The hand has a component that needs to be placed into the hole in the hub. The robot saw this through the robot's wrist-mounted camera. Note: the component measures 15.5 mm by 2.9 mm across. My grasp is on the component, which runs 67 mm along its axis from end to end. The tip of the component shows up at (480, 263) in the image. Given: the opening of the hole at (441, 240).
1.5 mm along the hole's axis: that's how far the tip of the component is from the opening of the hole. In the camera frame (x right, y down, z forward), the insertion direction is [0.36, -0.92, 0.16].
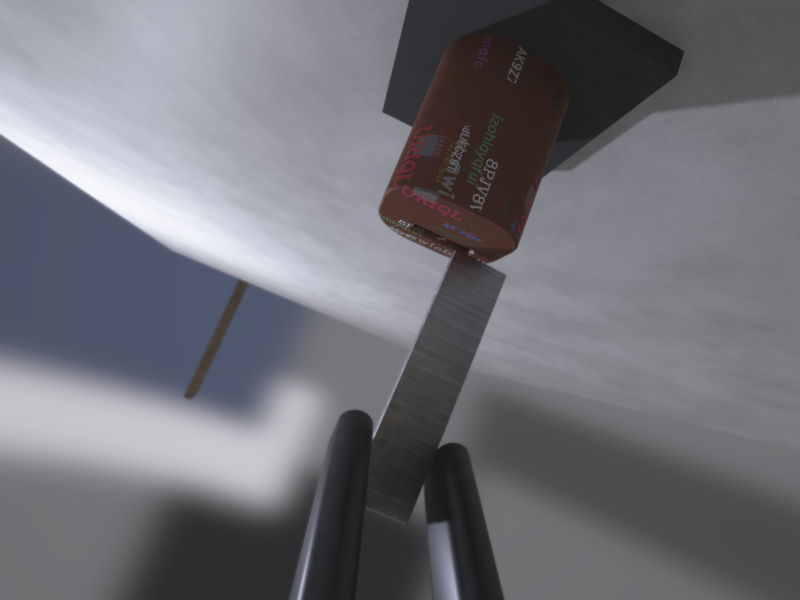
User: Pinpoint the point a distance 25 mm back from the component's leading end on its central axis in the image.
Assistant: (444, 347)

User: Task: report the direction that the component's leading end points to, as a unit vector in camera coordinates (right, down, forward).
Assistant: [0.41, -0.89, 0.21]

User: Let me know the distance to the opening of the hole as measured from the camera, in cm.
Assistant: 10.5 cm

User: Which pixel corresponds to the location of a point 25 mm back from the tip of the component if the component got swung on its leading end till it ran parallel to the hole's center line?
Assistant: (448, 349)

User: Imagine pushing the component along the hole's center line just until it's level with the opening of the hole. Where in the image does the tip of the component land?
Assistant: (481, 258)

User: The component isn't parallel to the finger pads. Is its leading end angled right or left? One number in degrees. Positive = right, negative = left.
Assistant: +5

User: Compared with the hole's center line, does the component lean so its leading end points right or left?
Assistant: Right

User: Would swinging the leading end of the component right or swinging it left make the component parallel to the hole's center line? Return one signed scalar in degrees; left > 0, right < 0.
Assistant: +2

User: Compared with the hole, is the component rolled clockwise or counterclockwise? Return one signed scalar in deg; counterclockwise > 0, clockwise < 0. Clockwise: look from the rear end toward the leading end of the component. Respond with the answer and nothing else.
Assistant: 0

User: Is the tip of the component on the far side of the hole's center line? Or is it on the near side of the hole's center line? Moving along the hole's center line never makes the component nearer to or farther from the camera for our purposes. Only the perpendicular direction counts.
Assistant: Far side

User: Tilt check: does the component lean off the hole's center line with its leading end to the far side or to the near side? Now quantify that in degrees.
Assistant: 3° to the far side

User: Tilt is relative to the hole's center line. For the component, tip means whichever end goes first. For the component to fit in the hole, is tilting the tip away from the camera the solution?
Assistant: No
